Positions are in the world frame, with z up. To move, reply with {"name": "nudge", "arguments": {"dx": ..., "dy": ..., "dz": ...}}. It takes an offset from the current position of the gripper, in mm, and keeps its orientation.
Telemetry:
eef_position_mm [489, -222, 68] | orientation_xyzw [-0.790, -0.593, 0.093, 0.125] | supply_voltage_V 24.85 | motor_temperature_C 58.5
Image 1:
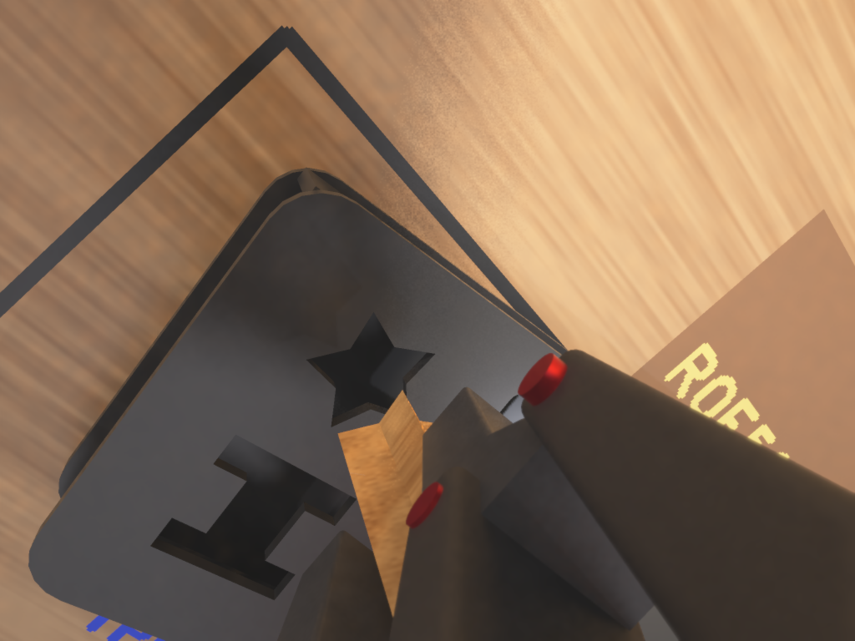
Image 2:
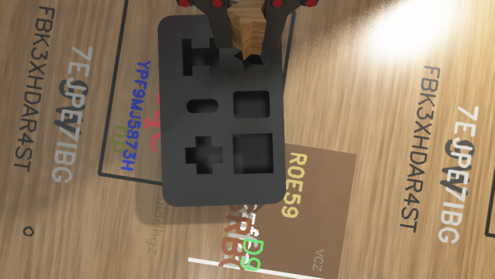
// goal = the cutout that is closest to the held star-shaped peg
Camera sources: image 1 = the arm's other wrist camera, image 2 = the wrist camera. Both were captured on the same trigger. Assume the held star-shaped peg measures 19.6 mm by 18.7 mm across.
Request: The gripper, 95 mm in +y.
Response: {"name": "nudge", "arguments": {"dx": 0, "dy": 95, "dz": 0}}
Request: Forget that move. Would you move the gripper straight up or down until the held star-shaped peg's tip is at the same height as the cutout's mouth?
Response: {"name": "nudge", "arguments": {"dx": 0, "dy": 0, "dz": -23}}
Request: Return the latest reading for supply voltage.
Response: 24.85 V
